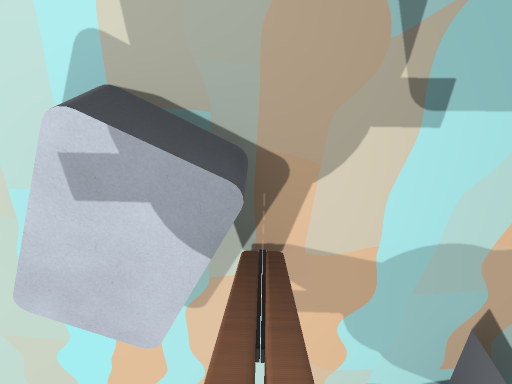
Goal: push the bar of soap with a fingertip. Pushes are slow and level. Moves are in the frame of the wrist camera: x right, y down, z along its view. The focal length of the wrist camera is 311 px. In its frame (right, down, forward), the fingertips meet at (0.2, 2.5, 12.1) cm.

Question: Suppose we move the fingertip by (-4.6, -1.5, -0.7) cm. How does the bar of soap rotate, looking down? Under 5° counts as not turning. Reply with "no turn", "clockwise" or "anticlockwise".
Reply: no turn

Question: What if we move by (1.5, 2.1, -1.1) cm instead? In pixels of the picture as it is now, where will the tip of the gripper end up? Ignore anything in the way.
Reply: (304, 321)

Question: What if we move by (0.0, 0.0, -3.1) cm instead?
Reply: (264, 280)

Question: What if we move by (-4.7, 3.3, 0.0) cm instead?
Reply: (141, 342)
